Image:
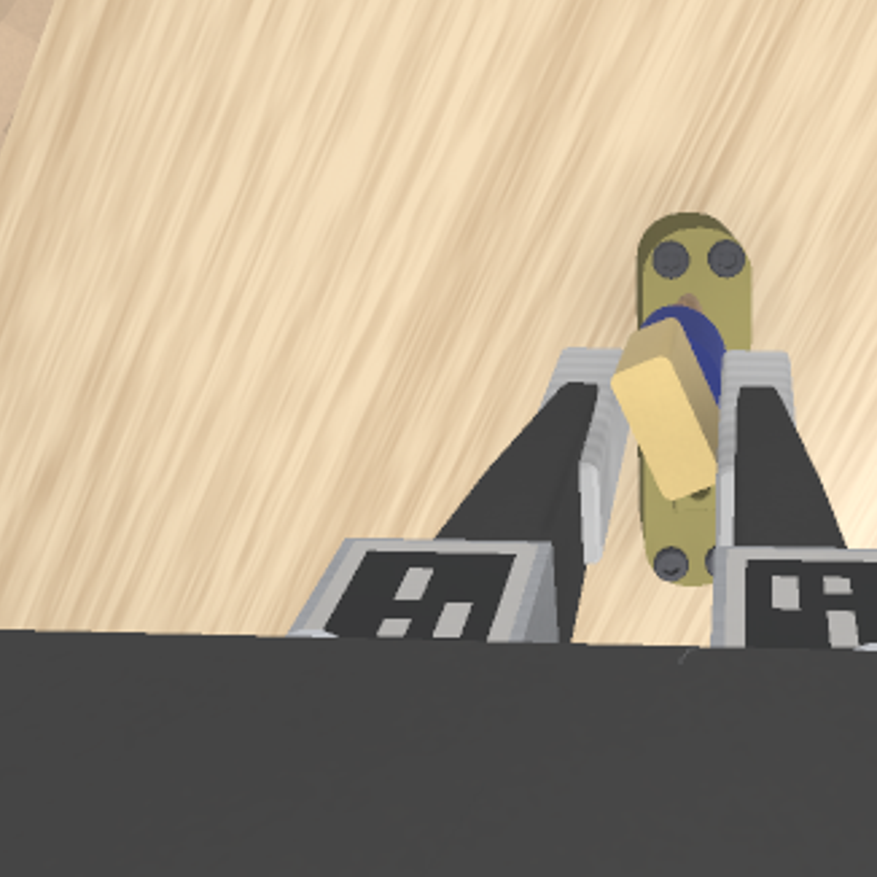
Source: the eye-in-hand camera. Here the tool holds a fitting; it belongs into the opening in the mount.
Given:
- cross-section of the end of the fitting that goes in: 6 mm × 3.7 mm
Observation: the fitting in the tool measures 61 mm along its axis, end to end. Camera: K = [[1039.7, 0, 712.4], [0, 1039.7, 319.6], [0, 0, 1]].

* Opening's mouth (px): (698, 483)
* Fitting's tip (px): (691, 309)
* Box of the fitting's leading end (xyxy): [678, 293, 704, 324]
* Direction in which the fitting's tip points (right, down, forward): [0.03, -0.25, 0.97]
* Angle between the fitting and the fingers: 9 degrees
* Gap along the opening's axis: 2.4 mm
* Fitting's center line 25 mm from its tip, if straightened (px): (709, 349)
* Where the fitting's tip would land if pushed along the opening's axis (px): (689, 305)
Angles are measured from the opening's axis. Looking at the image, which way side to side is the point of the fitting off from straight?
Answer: Right
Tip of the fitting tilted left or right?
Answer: Right
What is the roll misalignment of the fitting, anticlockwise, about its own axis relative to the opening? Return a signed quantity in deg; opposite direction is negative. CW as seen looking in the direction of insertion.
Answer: 24
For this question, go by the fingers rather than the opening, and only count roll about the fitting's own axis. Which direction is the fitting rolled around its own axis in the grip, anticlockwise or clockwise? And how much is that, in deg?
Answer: 24 degrees anticlockwise
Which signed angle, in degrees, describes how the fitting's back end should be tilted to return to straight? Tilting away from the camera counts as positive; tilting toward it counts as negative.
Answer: +3°
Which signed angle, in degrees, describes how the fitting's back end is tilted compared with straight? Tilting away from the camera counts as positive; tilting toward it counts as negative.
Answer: -3°
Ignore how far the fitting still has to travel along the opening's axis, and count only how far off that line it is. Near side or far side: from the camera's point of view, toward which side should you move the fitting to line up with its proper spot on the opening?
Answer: Far side
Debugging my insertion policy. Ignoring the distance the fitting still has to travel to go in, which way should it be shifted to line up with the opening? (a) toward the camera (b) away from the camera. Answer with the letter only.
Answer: b
